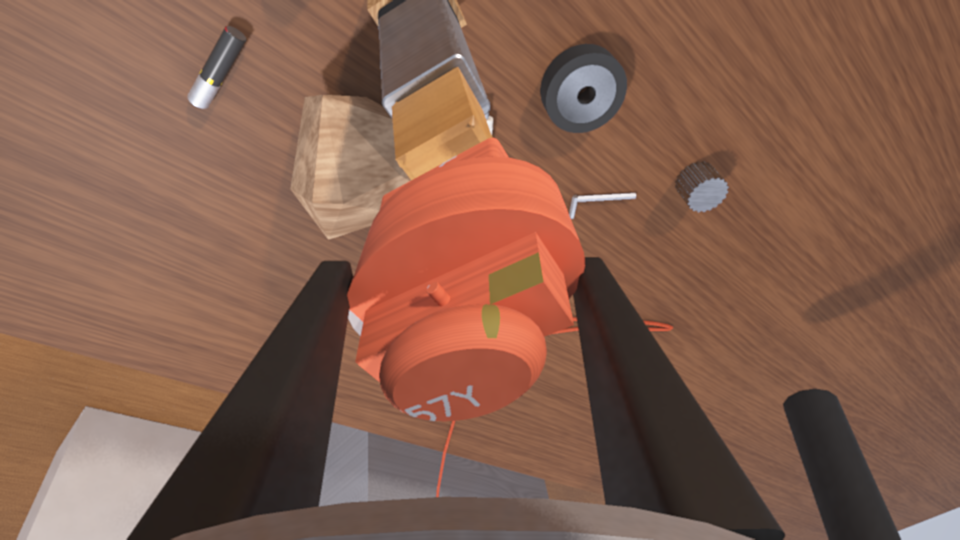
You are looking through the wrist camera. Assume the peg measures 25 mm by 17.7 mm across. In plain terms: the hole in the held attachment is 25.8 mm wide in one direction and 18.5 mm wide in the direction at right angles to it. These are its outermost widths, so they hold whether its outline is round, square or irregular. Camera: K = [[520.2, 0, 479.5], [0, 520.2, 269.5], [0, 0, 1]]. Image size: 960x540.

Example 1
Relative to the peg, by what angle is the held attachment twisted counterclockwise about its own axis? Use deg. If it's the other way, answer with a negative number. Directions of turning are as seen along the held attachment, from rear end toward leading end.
3
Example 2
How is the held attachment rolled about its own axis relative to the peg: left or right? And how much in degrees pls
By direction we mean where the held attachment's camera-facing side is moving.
left, 3°
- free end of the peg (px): [450, 164]
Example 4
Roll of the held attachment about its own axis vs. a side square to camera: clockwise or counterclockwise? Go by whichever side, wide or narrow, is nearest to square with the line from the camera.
counterclockwise
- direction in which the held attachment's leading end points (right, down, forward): [-0.02, -0.67, 0.75]
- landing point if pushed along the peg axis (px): [451, 156]
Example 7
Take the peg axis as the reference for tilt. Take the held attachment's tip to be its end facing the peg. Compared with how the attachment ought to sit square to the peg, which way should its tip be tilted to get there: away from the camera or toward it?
Toward it
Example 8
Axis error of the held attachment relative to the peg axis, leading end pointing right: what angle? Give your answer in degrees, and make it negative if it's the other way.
8
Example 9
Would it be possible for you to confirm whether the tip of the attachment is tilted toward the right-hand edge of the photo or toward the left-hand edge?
It is tilted toward the right-hand edge.
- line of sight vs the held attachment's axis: 35°
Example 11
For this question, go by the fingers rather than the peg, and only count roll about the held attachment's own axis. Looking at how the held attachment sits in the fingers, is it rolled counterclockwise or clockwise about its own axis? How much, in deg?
counterclockwise, 30°
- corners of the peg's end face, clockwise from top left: [397, 163], [473, 119], [501, 166], [429, 205]
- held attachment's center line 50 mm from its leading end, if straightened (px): [499, 370]
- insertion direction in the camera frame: [-0.16, -0.68, 0.72]
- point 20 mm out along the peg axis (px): [459, 206]
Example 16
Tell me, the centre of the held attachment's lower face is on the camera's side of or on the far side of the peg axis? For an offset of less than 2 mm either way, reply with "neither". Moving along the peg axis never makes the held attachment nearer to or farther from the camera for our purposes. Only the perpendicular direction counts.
camera's side
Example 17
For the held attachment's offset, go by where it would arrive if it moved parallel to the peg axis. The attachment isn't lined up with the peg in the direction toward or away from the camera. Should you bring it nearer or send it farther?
Farther
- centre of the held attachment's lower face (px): [462, 205]
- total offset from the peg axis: 2.8 mm
